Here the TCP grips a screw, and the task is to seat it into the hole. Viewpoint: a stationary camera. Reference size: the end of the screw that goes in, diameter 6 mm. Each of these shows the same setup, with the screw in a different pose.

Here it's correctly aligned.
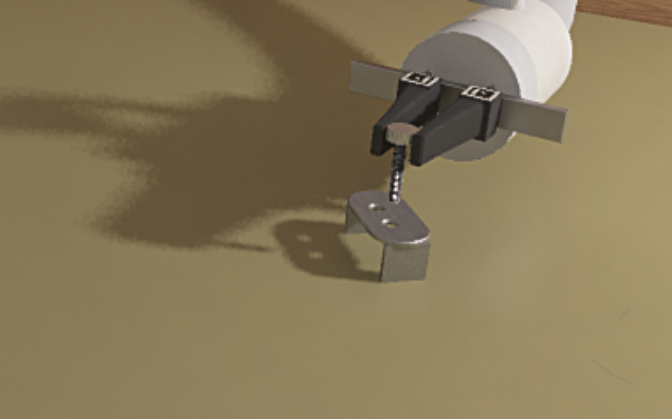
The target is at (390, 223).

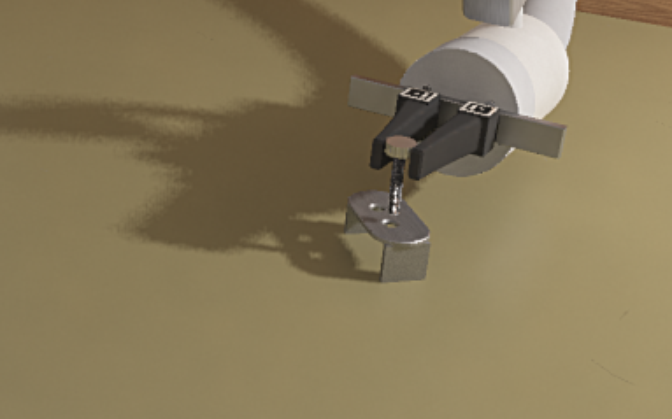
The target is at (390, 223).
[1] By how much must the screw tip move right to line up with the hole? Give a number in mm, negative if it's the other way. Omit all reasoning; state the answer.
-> 0

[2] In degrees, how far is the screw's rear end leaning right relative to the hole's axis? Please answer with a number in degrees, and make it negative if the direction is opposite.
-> -0.5

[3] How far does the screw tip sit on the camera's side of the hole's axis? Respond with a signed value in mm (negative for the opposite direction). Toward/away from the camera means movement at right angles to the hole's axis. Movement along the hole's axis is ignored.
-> -2

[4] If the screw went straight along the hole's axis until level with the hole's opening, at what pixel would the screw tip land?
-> (391, 222)

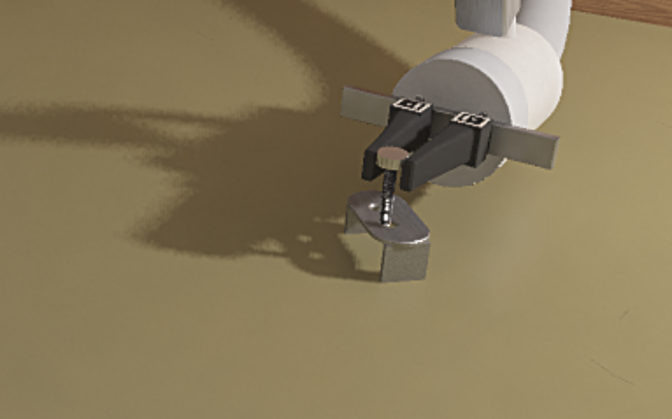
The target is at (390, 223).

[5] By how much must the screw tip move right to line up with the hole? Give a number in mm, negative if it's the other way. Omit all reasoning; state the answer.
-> 3

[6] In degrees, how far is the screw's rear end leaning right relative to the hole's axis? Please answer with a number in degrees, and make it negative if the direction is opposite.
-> -0.3

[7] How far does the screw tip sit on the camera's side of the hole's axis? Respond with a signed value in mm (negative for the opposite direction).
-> 3

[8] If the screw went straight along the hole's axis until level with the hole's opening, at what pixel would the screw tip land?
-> (384, 225)

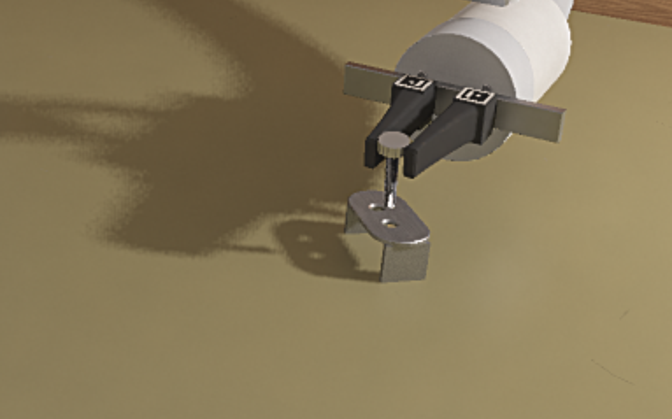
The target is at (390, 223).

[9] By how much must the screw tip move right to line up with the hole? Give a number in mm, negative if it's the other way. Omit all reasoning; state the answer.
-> 2

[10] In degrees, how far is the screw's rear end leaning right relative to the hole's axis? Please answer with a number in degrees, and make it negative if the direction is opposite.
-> -2.4

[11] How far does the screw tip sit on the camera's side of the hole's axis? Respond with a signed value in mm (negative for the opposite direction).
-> 0

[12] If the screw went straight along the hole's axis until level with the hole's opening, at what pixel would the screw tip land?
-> (386, 223)

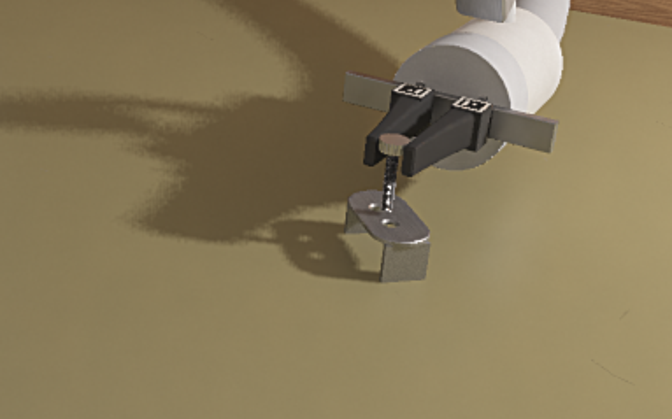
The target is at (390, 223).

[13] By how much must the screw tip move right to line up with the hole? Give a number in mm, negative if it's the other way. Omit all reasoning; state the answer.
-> 3

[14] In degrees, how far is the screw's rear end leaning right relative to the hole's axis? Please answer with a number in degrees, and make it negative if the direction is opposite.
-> -0.3

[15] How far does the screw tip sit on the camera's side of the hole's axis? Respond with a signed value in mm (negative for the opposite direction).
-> -9

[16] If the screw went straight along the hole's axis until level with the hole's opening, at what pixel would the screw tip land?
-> (385, 214)

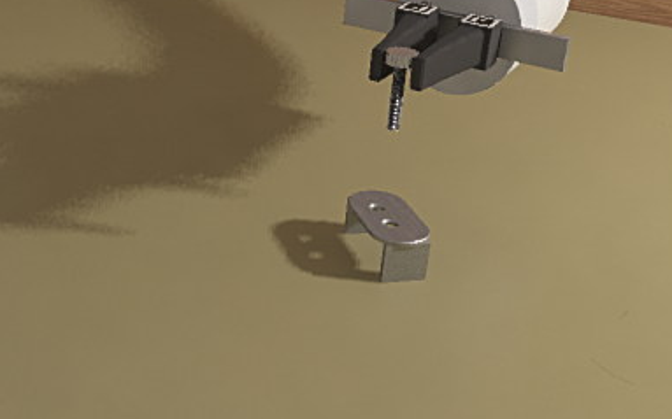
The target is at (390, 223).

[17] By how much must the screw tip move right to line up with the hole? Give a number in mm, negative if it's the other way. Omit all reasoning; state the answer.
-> 5

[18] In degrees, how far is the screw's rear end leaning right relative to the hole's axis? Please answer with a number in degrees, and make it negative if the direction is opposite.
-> 0.0

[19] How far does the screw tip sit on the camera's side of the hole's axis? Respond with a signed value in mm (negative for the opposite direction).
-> 0

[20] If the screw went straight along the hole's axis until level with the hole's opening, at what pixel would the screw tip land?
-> (380, 222)
